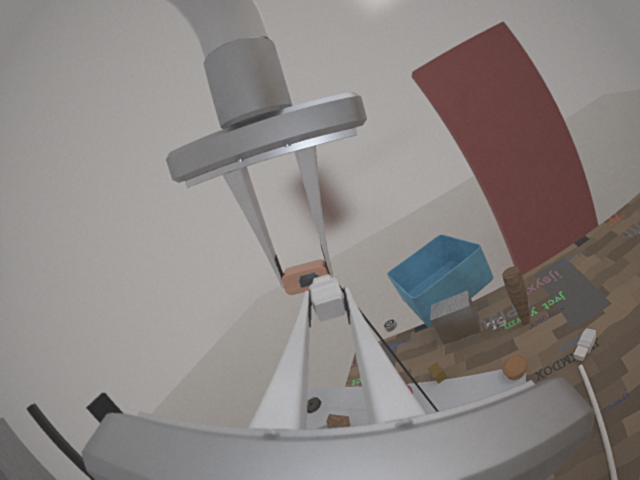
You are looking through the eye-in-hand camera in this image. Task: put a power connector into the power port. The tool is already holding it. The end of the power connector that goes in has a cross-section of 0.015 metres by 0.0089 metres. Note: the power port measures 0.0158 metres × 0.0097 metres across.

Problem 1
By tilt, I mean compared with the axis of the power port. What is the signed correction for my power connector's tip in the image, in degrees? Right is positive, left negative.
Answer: 5°
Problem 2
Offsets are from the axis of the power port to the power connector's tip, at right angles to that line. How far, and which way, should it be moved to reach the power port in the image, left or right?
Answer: 10.2 mm left
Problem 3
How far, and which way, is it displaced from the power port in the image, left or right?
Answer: 10.2 mm right
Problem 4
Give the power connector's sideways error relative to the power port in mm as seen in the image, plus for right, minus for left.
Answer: +10.2 mm
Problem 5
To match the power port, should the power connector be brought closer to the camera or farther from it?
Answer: Farther
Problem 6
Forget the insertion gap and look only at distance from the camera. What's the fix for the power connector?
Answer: Move it away from the camera.
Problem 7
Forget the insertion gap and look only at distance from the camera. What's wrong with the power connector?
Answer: Too close to the camera.
